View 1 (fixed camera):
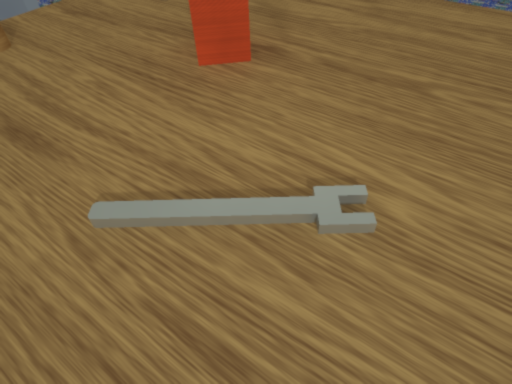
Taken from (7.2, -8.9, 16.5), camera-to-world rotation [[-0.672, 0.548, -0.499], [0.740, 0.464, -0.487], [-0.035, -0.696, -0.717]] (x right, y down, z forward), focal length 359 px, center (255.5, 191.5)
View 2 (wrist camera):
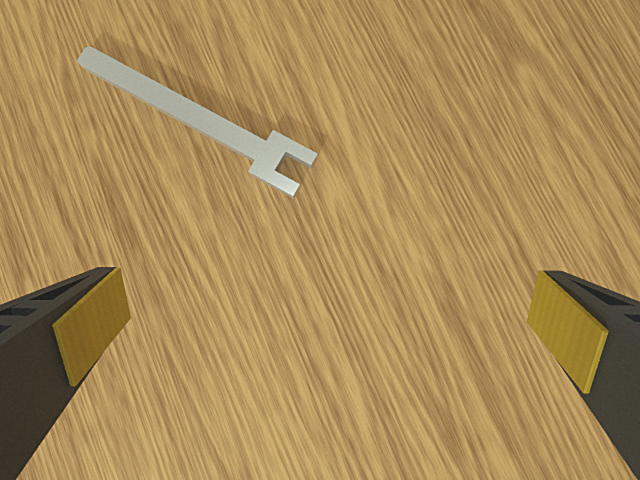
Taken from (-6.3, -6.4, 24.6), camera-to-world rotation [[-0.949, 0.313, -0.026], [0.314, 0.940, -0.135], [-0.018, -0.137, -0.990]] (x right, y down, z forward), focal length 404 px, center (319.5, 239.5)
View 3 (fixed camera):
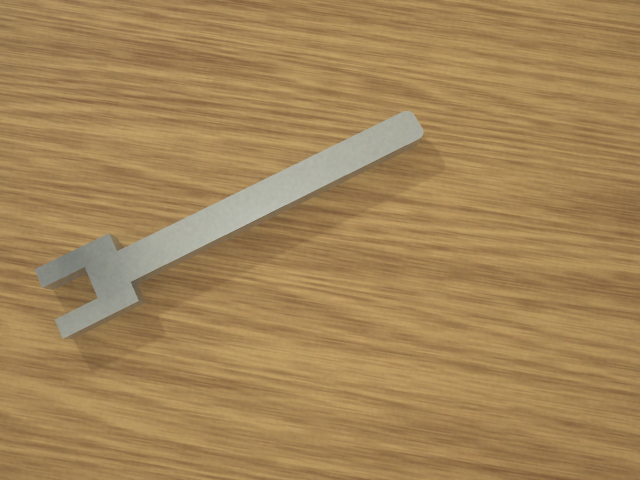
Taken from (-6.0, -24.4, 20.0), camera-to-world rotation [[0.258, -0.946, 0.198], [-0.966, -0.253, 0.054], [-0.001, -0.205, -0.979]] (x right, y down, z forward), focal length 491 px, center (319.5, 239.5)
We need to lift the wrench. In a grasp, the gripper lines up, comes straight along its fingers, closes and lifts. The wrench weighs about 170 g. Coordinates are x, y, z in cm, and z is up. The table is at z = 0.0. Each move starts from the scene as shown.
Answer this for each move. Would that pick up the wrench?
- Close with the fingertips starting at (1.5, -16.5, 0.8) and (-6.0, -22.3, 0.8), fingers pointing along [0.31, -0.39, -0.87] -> Yes.
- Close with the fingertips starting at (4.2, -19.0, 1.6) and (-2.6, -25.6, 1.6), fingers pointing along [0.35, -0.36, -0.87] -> No.
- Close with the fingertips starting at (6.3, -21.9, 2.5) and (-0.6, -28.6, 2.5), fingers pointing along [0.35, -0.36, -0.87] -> No.
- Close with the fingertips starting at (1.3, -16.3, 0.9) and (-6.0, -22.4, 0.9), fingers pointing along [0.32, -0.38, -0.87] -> Yes.
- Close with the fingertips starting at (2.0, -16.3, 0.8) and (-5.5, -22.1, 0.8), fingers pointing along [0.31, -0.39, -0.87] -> Yes.
